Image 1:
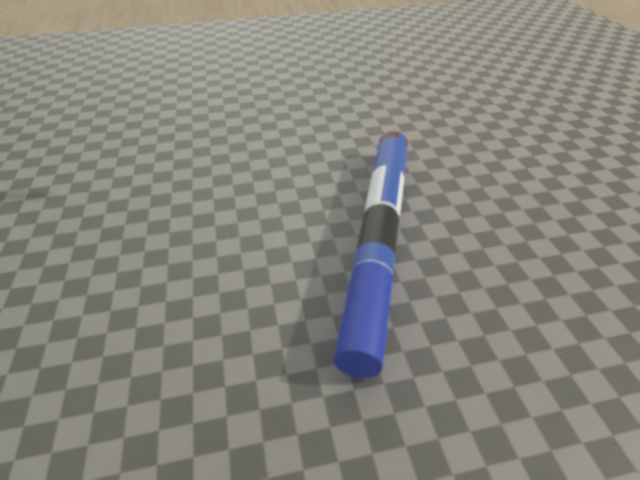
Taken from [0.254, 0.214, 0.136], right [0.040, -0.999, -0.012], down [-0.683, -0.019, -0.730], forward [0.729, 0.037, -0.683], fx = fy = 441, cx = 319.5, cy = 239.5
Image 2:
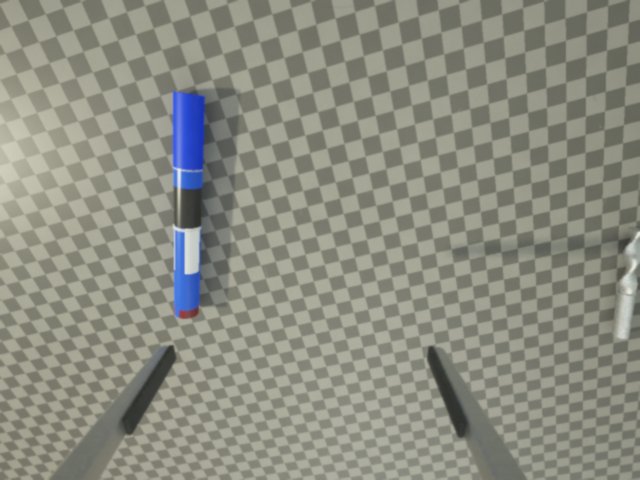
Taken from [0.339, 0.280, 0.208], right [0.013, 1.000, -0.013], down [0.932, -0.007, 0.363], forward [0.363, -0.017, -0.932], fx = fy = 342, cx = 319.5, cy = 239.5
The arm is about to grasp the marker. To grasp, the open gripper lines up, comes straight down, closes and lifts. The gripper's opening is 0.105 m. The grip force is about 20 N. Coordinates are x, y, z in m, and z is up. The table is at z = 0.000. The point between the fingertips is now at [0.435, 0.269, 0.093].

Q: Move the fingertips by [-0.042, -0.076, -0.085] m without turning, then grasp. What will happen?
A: It's held firmly, and lifts cleanly.
